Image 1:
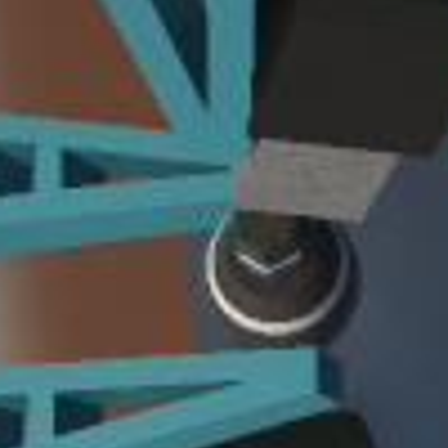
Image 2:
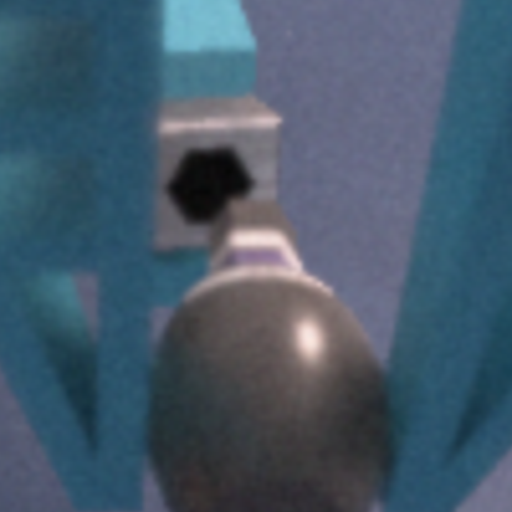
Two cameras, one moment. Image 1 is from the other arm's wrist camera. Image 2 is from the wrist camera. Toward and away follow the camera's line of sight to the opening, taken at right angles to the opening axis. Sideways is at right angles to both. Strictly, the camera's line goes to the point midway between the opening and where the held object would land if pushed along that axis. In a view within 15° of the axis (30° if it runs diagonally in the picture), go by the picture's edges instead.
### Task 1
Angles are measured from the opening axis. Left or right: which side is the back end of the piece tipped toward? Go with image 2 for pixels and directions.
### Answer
Left
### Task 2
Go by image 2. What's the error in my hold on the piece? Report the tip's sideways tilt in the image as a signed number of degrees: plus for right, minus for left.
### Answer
12°
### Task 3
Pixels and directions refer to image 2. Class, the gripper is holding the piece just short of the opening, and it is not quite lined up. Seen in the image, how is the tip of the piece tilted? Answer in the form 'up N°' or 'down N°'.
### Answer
up 17°
